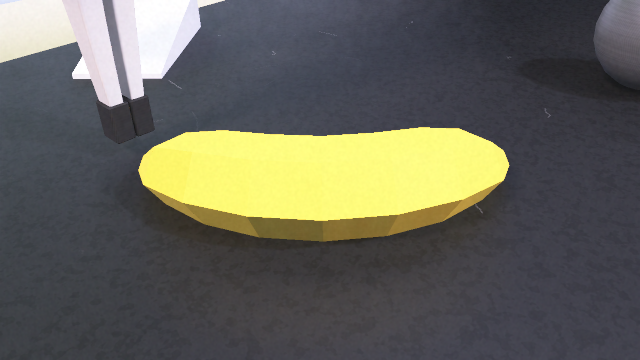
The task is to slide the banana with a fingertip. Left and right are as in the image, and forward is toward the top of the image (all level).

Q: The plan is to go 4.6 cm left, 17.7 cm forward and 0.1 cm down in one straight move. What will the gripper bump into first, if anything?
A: The wedge
